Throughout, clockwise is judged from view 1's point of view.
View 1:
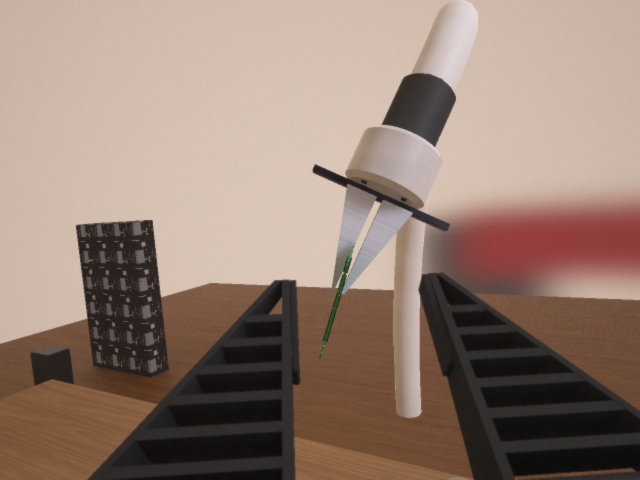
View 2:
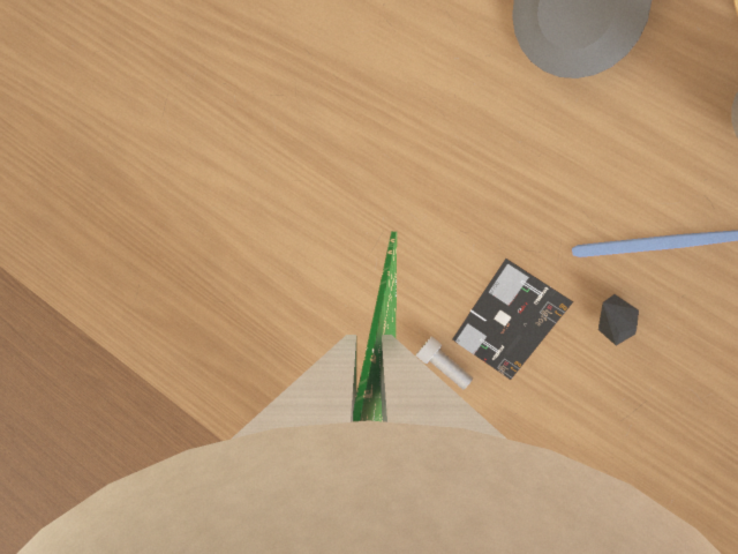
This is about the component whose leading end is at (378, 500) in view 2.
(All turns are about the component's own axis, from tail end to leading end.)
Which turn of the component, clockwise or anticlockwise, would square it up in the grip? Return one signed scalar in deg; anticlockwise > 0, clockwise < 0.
-8
